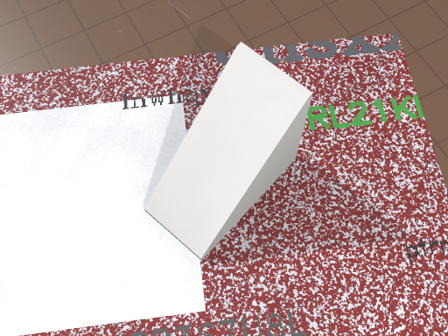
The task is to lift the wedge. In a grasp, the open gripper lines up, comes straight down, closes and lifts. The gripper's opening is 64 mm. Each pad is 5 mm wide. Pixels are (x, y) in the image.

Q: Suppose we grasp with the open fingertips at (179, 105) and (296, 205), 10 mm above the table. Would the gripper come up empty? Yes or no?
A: No
